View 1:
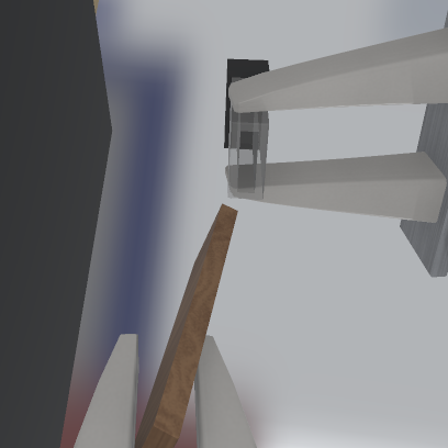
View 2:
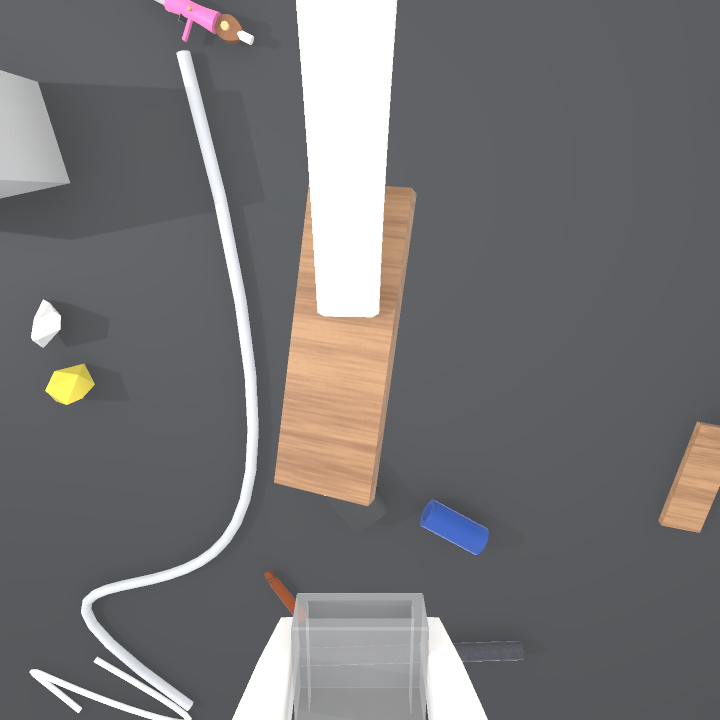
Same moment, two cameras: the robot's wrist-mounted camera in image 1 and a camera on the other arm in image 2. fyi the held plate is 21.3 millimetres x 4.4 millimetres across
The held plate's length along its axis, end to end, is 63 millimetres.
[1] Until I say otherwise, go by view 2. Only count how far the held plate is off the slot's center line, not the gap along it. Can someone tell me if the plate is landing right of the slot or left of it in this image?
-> It's landing left of it.
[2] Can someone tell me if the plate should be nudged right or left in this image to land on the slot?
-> It should be nudged right.
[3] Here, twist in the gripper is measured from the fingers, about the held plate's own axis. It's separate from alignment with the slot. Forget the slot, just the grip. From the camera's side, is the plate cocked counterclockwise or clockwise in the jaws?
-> clockwise
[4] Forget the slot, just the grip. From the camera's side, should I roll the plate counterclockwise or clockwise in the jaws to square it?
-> counterclockwise
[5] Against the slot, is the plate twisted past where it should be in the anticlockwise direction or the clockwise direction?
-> clockwise
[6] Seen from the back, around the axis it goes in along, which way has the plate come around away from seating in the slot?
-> Clockwise
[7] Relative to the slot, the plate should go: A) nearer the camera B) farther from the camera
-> A
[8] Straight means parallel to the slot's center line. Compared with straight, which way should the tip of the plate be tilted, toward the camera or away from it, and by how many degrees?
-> Away from the camera, 8.8°
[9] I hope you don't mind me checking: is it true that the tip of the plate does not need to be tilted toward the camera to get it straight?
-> Yes
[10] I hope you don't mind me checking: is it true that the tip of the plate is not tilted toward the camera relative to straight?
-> No
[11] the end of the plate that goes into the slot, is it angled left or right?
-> left
